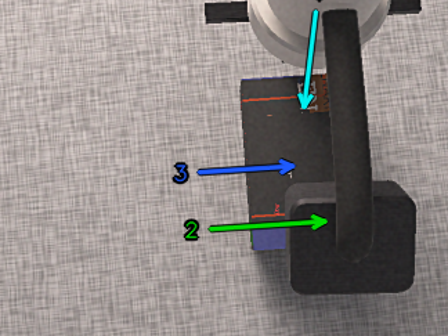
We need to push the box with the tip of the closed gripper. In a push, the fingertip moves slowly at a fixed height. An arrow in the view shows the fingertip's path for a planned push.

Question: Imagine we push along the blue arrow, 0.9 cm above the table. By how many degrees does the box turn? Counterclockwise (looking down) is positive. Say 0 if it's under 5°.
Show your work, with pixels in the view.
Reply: The push goes from [199, 172] to [292, 166].
In the view, it goes mostly right.
The center of mass is at [301, 162].
The push's line passes through the center of mass.
Pushing right, through the center of mass, slides it with almost no turn.
Answer: 0
